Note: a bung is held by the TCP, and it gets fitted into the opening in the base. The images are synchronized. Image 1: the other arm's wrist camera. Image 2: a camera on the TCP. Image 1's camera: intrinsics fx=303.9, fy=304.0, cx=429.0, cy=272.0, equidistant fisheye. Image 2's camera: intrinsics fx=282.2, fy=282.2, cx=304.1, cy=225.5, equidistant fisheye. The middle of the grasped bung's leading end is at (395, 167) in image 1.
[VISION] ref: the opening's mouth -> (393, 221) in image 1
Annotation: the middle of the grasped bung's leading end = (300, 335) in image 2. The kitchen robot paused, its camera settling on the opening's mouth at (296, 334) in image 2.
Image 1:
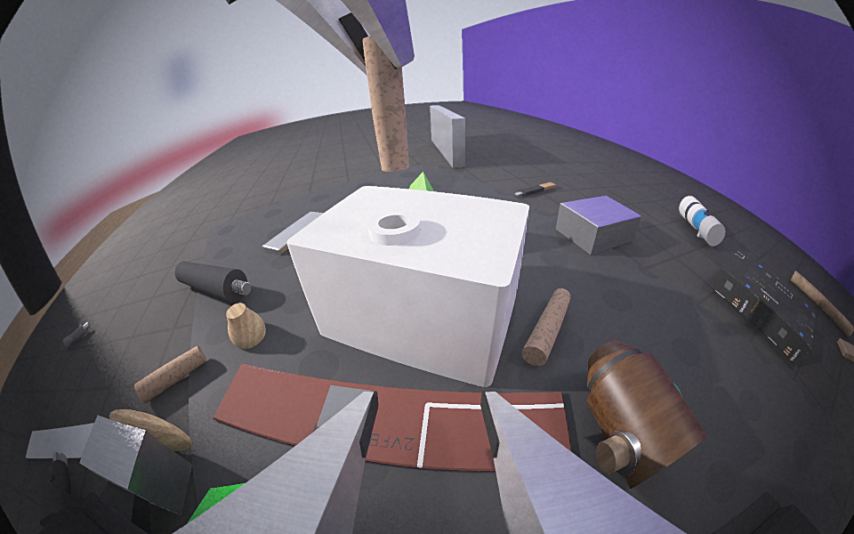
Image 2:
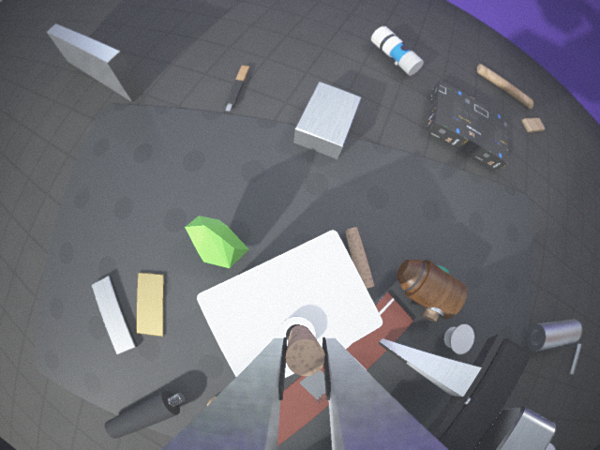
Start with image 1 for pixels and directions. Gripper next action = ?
Tilt the bung's tail end 2 degrees toward the camera, pivoting on its tip. Shift the bung 2.6 mm left and 1.5 mm toward the camera. Then guide it straight in.
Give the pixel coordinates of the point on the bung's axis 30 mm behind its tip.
(385, 82)
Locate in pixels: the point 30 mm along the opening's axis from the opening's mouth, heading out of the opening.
(385, 142)
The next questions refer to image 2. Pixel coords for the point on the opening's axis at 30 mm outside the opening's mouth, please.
(301, 345)
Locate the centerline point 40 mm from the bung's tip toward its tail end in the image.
(304, 353)
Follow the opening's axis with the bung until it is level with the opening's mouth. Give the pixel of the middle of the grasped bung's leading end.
(297, 329)
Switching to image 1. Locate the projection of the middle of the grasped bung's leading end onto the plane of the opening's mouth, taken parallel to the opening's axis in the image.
(400, 219)
